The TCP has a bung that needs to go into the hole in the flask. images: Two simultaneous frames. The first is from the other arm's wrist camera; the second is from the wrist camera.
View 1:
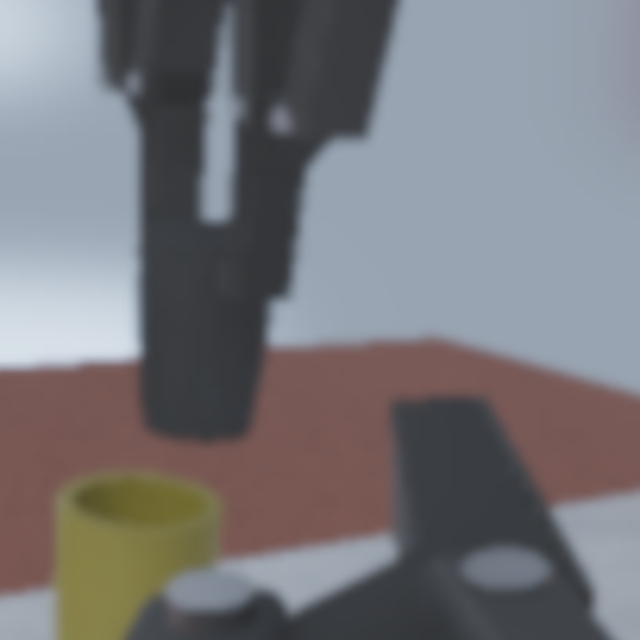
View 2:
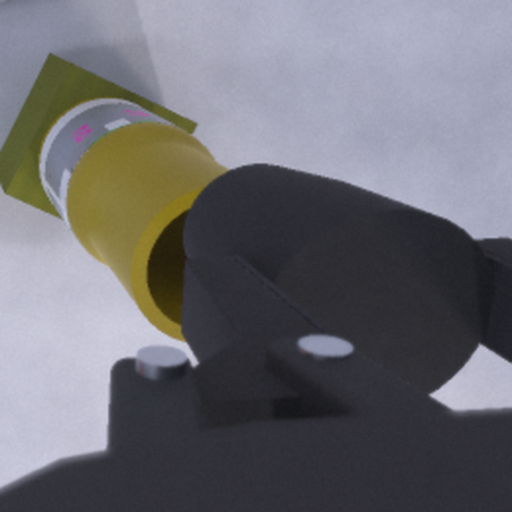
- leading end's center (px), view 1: [196, 425]
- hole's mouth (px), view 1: [140, 501]
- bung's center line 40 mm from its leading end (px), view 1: [209, 233]
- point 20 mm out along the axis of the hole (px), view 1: [146, 407]
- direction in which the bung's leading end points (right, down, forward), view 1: [-0.05, 0.94, 0.32]
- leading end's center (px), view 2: [250, 228]
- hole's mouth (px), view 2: [217, 267]
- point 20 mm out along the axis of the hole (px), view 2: [259, 304]
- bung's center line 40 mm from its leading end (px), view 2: [374, 317]
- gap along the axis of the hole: 15 mm
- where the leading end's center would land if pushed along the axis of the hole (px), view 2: [219, 206]
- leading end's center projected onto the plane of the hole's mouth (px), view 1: [191, 493]

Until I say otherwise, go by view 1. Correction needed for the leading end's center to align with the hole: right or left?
left

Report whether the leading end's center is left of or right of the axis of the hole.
right

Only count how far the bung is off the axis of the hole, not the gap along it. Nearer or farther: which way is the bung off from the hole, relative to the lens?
Farther

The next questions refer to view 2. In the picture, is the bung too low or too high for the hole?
It's too high in the picture.
